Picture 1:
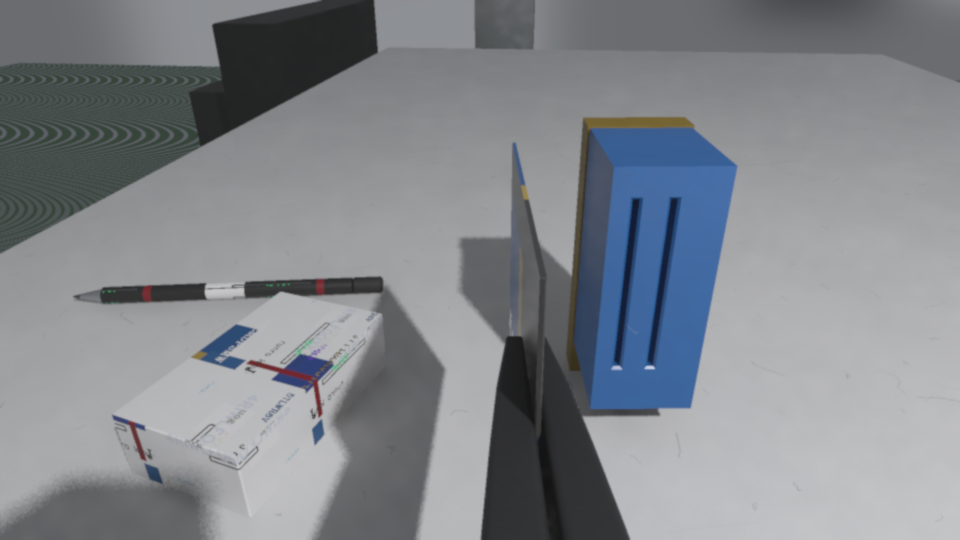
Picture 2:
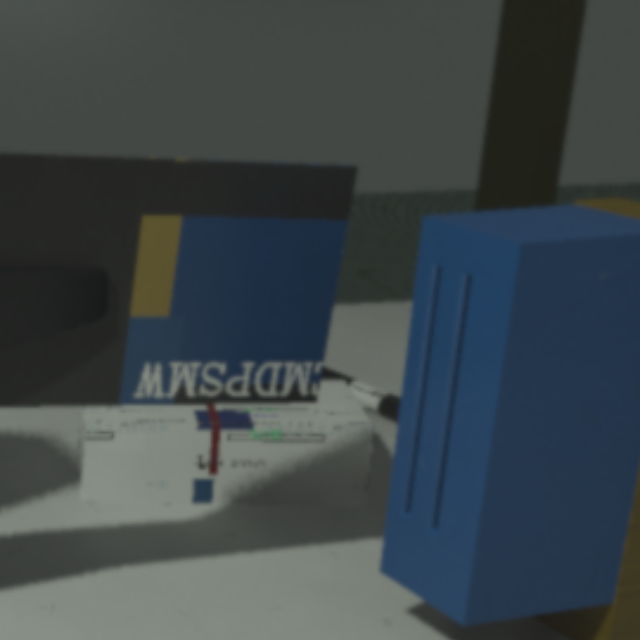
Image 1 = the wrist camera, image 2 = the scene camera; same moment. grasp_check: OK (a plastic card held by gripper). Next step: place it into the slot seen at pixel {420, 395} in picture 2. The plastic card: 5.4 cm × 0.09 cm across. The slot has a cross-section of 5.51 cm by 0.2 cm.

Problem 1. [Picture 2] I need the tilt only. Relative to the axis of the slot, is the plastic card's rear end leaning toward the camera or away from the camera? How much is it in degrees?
Toward, 0.8°
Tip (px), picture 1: x=512, y=241
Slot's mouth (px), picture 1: x=626, y=289
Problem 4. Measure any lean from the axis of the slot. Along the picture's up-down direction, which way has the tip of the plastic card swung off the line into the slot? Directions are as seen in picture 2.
Downward
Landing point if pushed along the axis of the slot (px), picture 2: x=345, y=286
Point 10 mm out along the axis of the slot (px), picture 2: x=380, y=399
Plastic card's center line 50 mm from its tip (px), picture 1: x=522, y=329
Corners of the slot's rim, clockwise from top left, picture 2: x=434, y=267, x=439, y=269, x=407, y=514, x=402, y=512
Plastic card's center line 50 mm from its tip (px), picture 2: x=137, y=285
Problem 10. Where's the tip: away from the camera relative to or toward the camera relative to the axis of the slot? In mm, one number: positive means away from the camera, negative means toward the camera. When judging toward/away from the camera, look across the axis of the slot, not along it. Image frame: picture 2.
27.1
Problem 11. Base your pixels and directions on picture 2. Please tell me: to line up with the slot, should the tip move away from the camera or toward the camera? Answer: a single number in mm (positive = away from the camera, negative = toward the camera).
-27.1
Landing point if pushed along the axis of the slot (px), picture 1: x=511, y=237
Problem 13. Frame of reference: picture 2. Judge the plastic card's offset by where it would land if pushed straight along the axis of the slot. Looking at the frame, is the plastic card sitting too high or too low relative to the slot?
Too high
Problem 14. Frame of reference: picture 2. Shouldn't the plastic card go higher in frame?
No
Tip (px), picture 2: x=336, y=287
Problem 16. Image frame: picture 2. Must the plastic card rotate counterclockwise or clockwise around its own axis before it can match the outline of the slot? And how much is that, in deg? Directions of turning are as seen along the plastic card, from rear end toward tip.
0.0°
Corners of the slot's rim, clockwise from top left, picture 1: x=632, y=201, x=640, y=201, x=620, y=366, x=613, y=366
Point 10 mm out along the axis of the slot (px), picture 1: x=633, y=307
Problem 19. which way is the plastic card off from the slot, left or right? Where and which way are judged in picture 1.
left
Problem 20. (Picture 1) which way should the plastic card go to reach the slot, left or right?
right
